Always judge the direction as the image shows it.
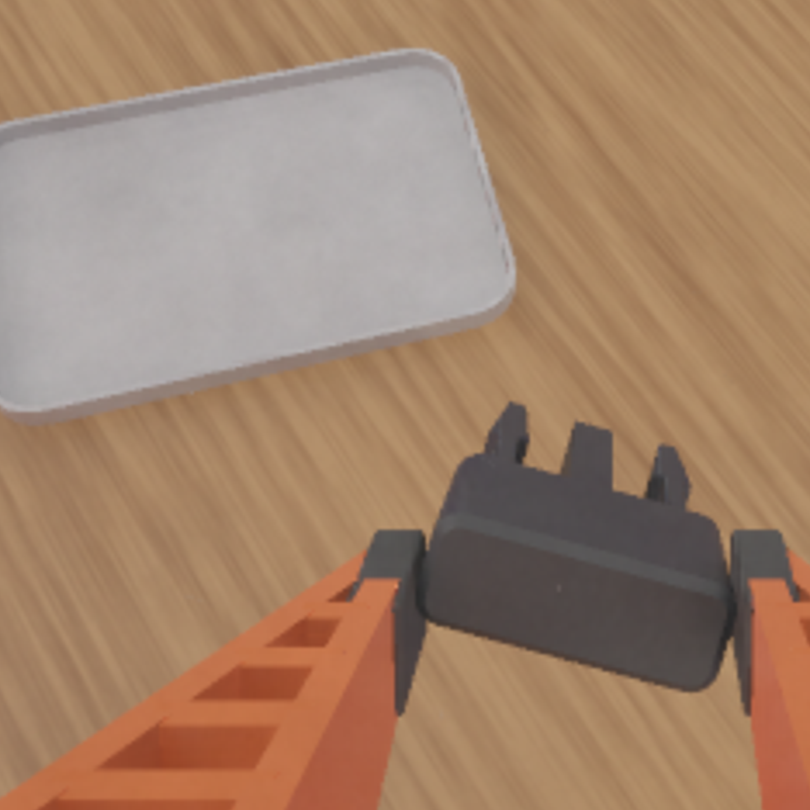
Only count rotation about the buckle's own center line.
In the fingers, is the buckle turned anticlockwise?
no
